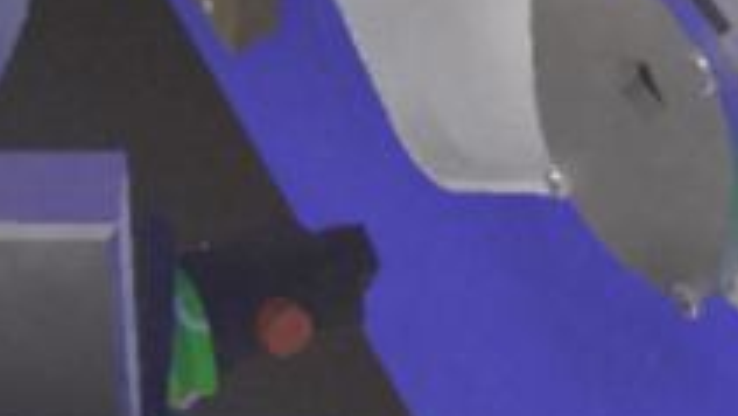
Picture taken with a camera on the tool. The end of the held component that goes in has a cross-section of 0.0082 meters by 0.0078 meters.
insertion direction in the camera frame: [0.87, -0.43, 0.23]
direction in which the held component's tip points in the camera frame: [0.90, -0.27, 0.35]
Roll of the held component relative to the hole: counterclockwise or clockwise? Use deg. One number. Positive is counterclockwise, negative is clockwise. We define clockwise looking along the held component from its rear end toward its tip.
17
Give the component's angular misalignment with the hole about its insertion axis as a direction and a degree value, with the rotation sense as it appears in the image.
anticlockwise 17 deg
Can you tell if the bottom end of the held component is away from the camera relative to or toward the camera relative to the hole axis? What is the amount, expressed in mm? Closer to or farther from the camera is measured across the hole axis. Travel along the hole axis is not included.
0.8 mm toward
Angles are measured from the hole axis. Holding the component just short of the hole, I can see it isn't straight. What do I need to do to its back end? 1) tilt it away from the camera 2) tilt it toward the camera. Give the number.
1
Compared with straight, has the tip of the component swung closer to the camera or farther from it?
farther
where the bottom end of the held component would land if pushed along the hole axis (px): [646, 95]
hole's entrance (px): [638, 88]
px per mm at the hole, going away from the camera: 4.1
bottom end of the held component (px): [361, 252]
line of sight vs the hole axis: 60°
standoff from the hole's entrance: 40.9 mm
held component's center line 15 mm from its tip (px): [240, 295]
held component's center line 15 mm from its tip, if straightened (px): [244, 315]
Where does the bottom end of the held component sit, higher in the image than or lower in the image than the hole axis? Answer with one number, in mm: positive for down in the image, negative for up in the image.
1.2
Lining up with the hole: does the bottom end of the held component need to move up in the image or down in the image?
up
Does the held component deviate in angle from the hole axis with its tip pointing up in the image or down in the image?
down
